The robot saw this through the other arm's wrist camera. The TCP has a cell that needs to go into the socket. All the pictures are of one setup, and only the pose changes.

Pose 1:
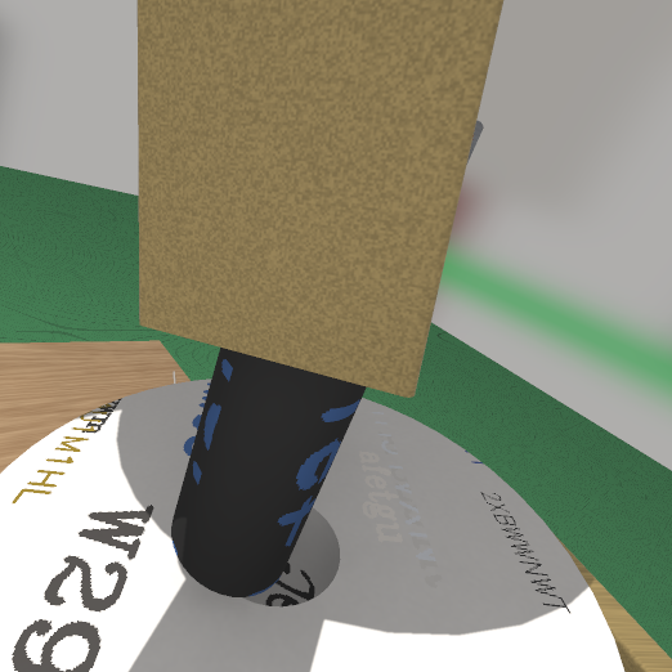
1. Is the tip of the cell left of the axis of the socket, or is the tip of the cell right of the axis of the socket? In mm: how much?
5.2 mm left
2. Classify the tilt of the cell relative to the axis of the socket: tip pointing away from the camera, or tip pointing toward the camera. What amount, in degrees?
5° away
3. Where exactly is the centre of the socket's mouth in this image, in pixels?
[271, 541]

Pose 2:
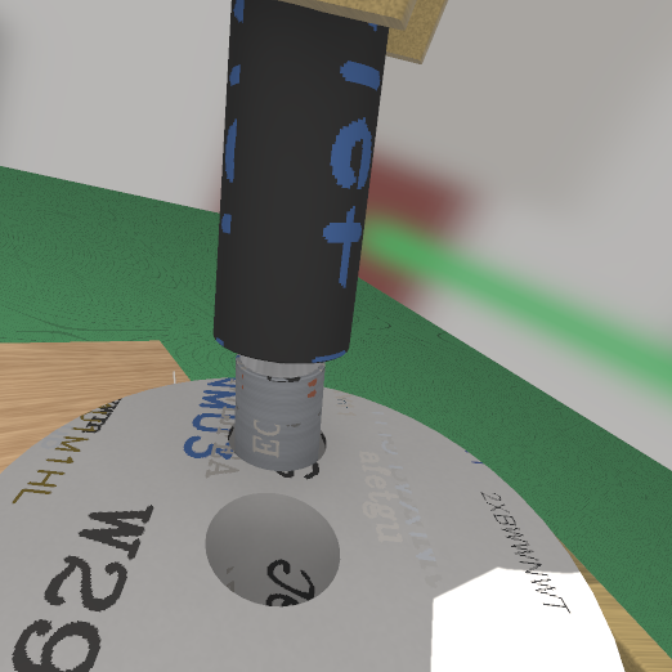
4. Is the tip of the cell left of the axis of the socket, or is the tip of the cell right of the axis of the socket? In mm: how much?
0.0 mm
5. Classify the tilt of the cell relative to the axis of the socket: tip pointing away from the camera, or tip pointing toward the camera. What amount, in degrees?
5° toward
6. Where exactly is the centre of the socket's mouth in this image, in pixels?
[271, 541]

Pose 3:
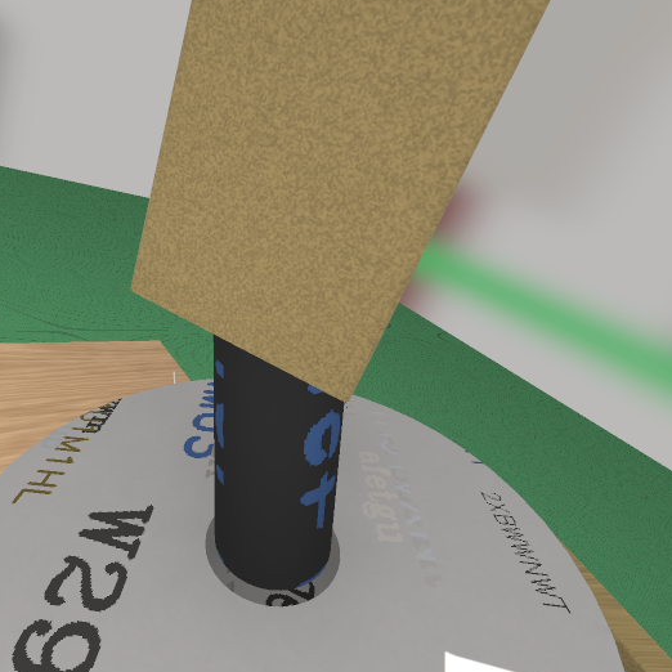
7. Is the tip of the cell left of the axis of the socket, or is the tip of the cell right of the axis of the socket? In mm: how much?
0.0 mm
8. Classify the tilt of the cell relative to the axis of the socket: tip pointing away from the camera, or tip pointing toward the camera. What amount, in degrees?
0°
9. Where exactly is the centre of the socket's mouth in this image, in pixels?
[271, 541]

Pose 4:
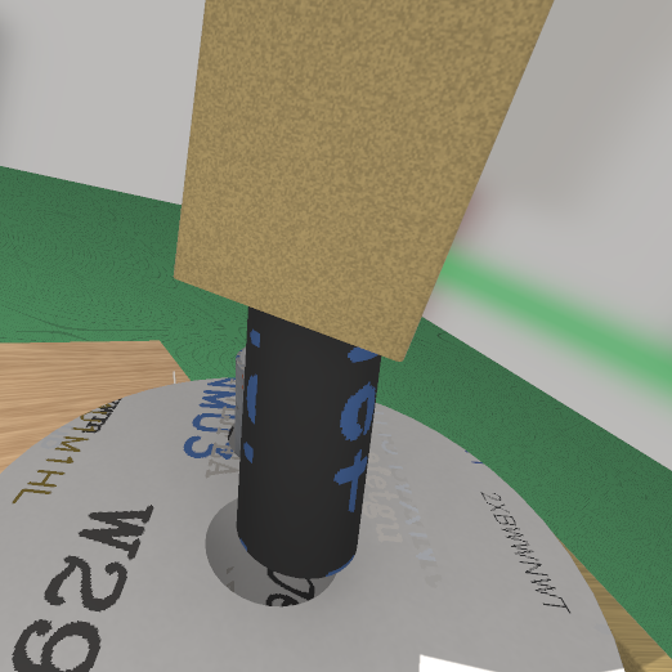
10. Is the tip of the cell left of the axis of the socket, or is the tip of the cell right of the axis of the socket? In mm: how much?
2.8 mm right
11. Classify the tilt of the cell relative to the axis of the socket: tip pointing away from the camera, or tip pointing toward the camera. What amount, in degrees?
5° toward
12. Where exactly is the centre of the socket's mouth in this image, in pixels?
[271, 541]

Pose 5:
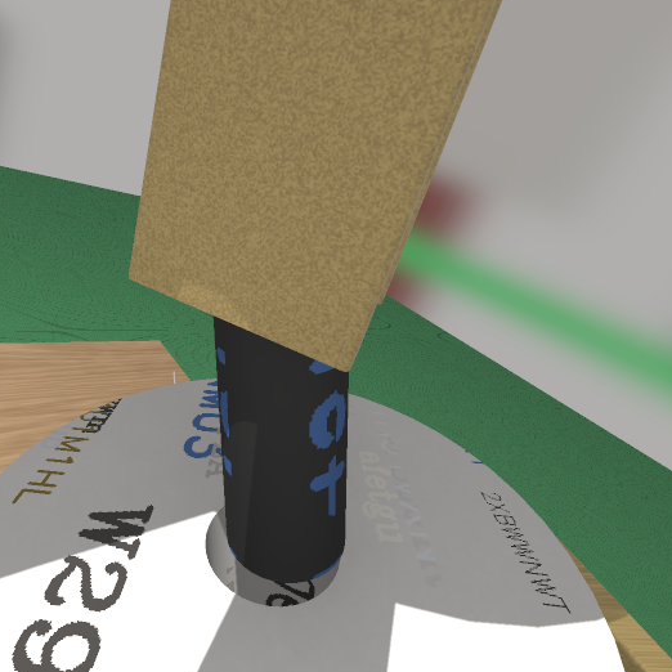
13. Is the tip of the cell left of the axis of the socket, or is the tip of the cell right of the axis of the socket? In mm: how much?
1.6 mm right
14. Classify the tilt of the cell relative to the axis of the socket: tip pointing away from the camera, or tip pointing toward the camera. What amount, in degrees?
2° toward
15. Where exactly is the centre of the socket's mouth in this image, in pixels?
[271, 541]

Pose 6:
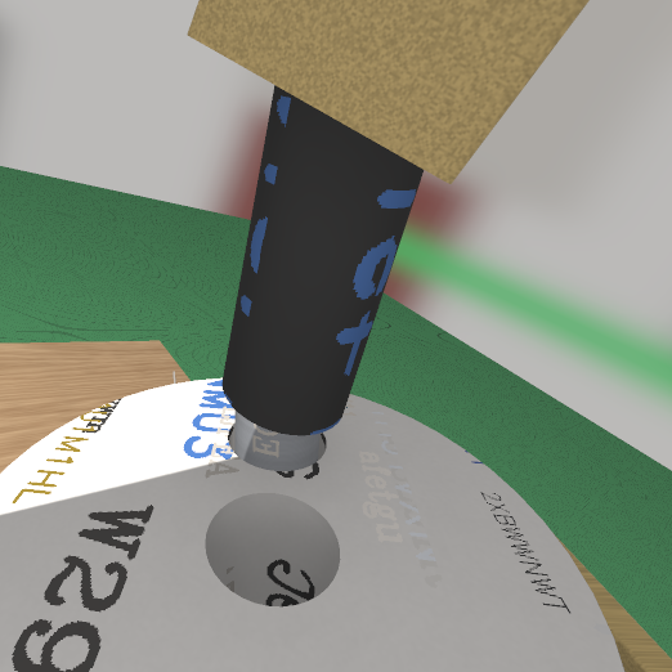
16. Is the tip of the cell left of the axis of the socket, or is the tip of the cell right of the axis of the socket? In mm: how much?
0.5 mm right
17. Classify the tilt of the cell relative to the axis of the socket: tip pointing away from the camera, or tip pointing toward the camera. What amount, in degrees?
7° away
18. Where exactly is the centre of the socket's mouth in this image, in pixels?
[271, 541]

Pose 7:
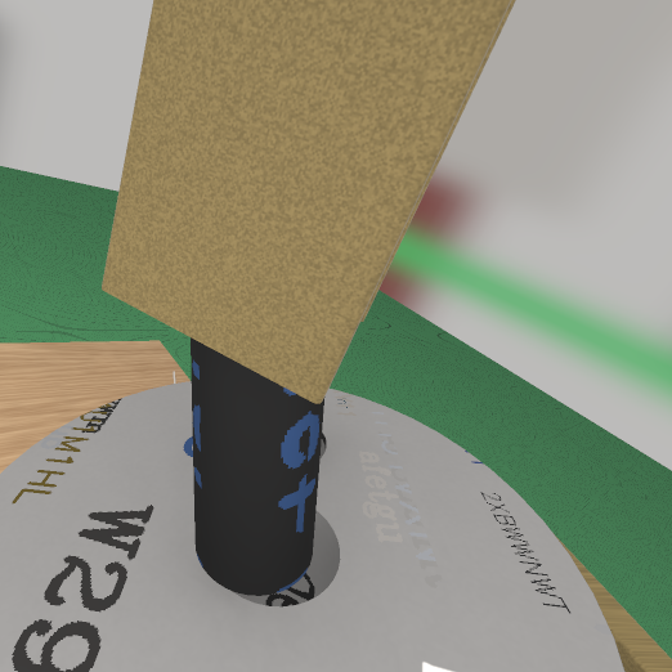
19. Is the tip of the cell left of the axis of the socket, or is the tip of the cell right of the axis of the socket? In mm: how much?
2.2 mm left
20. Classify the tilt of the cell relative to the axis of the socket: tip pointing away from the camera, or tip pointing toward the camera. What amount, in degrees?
0°
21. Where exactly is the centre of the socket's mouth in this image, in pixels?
[271, 541]

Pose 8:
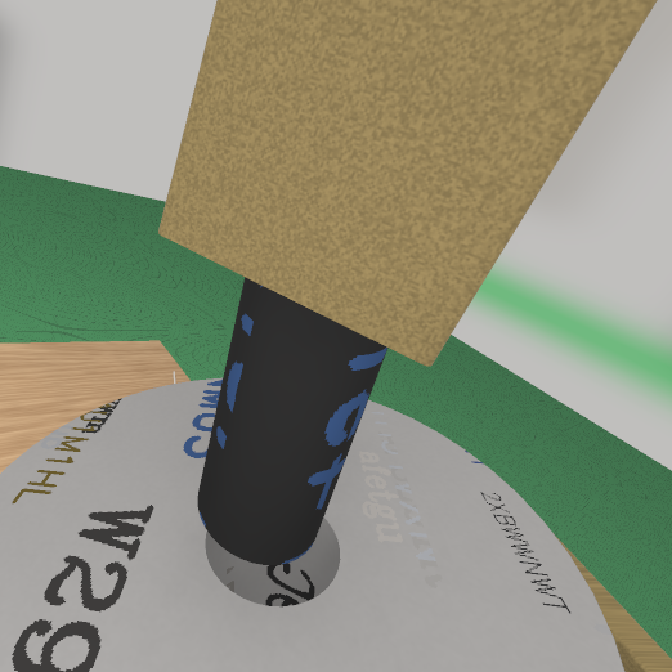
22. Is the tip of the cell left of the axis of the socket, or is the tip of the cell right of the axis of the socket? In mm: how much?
1.9 mm left
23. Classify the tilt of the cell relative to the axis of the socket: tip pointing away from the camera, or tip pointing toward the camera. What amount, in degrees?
5° away
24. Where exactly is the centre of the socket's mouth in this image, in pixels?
[271, 541]
